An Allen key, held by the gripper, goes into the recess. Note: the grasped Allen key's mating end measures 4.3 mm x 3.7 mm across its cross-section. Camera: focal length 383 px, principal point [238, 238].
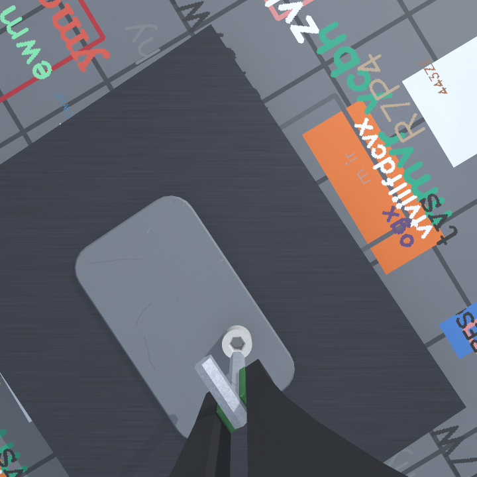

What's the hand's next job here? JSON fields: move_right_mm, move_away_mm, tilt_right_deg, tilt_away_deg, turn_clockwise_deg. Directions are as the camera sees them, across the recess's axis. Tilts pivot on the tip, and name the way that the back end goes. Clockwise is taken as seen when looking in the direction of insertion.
{"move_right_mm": -0.2, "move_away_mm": 0.1, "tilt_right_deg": 0, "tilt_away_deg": 0, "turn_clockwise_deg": 0}
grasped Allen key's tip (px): [237, 357]
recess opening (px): [237, 344]
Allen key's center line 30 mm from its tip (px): [236, 401]
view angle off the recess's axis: 15°
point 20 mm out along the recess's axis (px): [236, 364]
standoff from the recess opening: 14.1 mm
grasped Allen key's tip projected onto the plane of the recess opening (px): [237, 344]
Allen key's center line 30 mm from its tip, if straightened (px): [236, 401]
